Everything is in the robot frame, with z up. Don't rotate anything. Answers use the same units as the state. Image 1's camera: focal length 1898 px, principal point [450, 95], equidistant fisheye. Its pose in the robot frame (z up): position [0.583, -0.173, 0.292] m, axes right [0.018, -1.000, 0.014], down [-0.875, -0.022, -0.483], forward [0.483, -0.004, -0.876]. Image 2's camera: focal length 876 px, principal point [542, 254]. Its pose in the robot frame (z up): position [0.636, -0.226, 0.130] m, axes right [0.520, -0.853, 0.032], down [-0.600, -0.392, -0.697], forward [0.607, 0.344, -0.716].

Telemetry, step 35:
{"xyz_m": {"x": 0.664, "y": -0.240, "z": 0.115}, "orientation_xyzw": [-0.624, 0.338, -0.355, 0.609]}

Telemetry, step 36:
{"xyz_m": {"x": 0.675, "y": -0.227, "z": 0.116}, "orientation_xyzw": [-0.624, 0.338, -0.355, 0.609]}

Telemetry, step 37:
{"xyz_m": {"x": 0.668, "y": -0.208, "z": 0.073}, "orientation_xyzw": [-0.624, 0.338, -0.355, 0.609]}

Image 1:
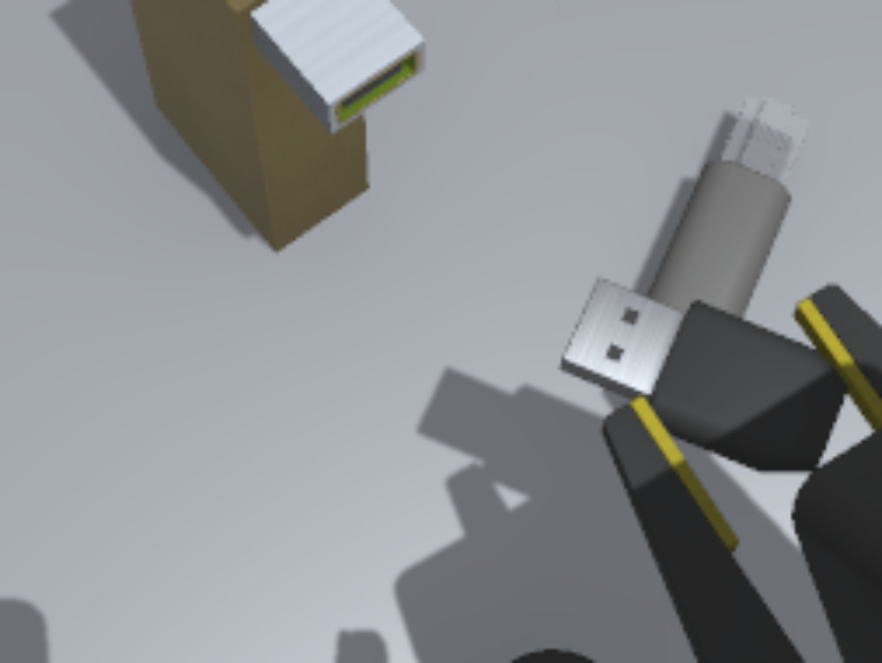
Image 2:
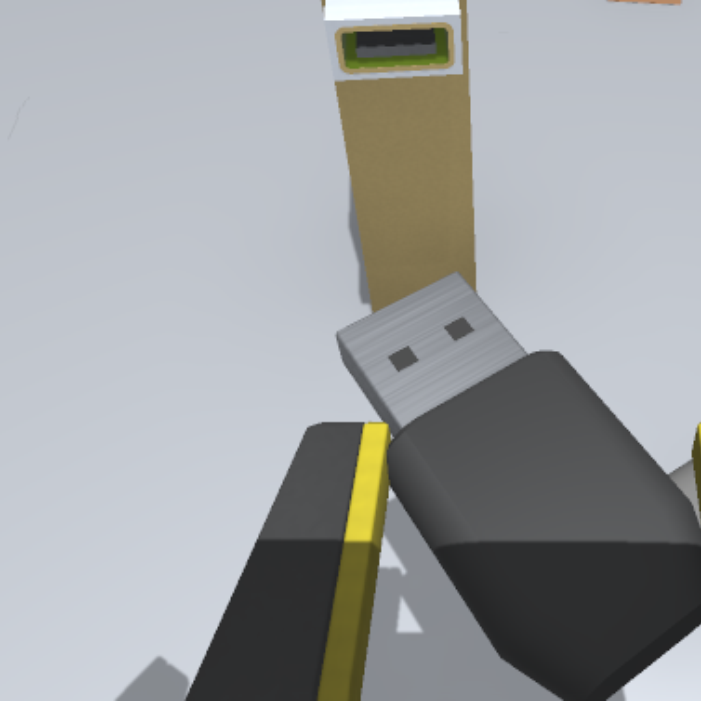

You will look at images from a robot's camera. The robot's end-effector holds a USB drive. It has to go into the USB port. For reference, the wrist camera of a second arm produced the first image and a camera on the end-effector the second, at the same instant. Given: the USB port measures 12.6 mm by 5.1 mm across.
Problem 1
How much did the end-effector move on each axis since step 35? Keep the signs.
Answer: {"x": 0.004, "y": 0.032, "z": -0.042}
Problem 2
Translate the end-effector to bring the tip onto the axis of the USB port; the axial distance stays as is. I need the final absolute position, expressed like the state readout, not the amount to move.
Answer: {"x": 0.669, "y": -0.209, "z": 0.073}
